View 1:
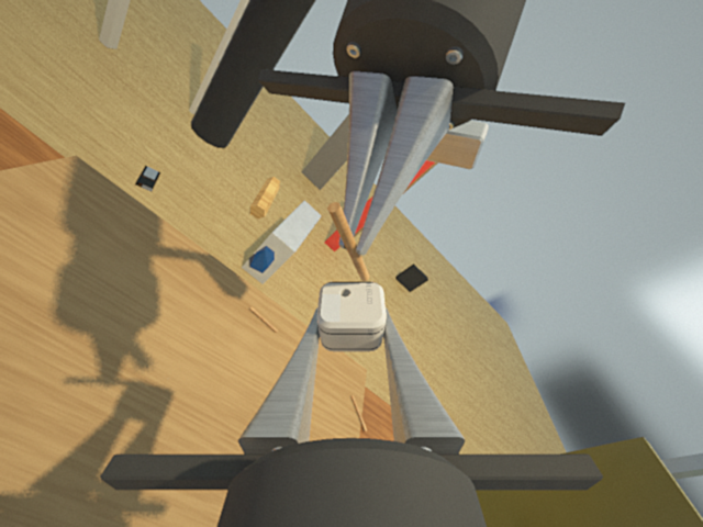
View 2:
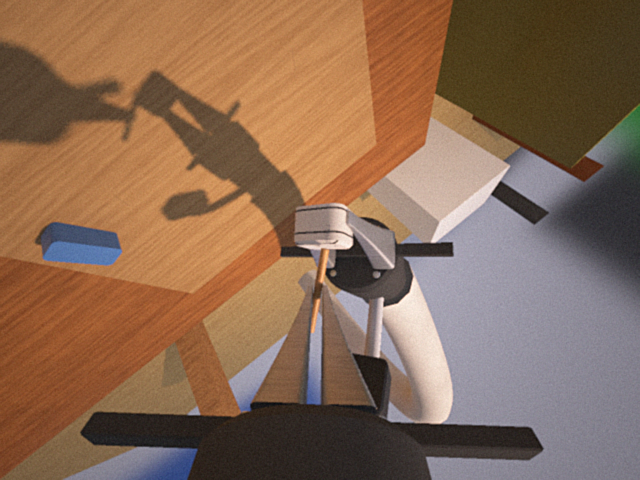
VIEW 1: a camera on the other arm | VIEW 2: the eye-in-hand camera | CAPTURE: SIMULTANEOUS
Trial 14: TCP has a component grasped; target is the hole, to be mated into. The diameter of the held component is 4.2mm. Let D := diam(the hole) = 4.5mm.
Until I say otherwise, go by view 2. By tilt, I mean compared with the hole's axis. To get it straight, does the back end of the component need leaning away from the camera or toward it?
Toward the camera
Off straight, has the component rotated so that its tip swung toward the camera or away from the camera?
Toward the camera
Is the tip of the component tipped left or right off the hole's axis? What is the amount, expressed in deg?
right, 8 degrees
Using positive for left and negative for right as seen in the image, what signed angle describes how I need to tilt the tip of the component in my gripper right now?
8°
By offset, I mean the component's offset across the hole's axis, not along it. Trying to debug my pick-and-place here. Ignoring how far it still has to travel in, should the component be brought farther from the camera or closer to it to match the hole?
Farther
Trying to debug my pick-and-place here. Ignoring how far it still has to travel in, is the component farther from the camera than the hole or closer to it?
Closer
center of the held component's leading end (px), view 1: (364, 277)
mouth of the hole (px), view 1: (345, 292)
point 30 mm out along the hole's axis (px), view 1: (344, 239)
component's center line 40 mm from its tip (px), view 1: (339, 218)
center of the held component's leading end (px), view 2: (325, 249)
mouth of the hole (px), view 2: (315, 245)
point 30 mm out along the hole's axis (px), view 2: (313, 301)
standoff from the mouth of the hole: 2.8 mm
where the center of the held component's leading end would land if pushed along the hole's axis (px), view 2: (325, 243)
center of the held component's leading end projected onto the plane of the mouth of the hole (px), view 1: (364, 281)
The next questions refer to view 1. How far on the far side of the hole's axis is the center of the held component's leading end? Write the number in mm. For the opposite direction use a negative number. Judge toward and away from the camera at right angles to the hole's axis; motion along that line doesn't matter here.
+6.9
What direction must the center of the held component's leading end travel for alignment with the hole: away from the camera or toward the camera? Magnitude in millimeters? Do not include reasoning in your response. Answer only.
toward, 6.9 mm
